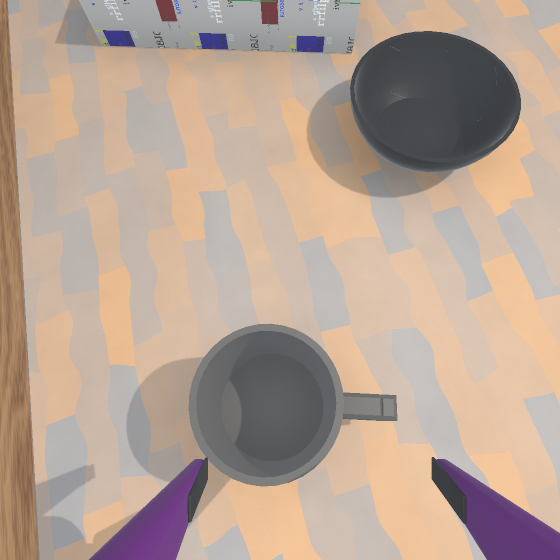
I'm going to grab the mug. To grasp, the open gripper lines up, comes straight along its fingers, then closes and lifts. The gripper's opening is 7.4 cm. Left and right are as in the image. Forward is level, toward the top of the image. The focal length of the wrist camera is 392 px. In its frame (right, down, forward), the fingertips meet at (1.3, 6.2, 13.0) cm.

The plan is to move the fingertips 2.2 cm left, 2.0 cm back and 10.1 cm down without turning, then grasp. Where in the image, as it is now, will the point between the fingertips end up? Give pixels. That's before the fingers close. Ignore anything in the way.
(267, 487)

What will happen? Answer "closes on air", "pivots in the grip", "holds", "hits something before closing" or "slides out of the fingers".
closes on air

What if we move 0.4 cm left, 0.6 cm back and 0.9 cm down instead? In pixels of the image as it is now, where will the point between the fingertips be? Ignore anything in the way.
(307, 485)

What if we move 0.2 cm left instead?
(313, 468)

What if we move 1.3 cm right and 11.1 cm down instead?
(327, 446)

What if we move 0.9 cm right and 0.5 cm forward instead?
(344, 452)

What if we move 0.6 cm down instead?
(317, 466)

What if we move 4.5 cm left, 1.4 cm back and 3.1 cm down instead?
(200, 498)

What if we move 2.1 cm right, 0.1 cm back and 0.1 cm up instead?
(383, 471)

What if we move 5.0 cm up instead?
(336, 495)
